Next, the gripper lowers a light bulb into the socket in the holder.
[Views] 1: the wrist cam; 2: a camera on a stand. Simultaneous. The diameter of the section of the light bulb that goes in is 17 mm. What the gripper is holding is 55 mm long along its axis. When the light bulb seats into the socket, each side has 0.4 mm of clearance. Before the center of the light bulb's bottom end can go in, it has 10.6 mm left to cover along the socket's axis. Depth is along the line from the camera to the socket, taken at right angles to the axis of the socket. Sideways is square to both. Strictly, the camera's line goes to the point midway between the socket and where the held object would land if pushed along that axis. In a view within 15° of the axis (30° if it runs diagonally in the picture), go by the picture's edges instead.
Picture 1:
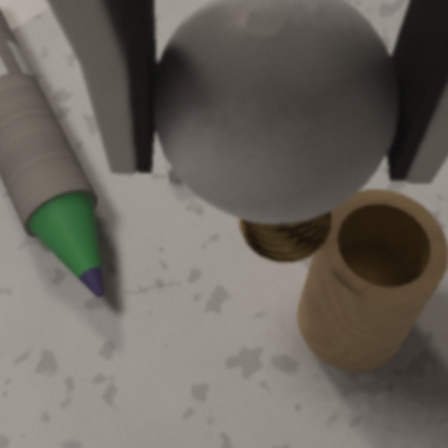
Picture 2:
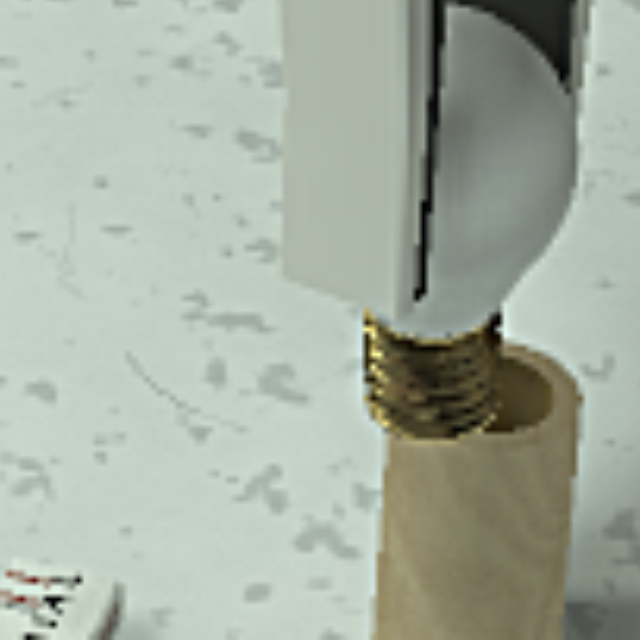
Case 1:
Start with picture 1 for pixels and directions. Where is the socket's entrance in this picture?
[383, 244]

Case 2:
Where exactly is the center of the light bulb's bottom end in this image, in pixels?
[285, 223]

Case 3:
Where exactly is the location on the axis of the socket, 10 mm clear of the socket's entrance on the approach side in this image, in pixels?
[394, 220]

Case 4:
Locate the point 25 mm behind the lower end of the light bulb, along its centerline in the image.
[277, 149]

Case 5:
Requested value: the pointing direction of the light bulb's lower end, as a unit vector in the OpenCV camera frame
[0.16, 0.57, 0.80]

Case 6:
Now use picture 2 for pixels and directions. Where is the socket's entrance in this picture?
[486, 392]

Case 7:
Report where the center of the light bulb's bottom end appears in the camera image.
[432, 400]

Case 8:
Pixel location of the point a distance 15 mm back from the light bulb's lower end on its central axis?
[432, 304]

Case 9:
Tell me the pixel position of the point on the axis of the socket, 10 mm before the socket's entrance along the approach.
[491, 324]

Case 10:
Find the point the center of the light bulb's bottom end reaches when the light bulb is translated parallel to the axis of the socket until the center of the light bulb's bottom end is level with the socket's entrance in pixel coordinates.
[427, 474]

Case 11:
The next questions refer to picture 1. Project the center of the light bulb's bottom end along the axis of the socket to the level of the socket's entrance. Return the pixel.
[279, 249]

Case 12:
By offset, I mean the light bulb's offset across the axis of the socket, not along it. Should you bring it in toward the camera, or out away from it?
Out away from it

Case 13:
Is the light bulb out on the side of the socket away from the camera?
No

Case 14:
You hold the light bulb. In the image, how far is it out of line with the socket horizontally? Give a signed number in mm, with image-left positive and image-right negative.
+18.3 mm

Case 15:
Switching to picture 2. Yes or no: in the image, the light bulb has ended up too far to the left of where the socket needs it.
Yes

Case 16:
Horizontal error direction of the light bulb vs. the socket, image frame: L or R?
L

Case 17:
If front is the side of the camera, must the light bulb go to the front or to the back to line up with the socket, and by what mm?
To the back, 19.1 mm.

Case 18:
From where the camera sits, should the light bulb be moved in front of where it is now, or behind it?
behind
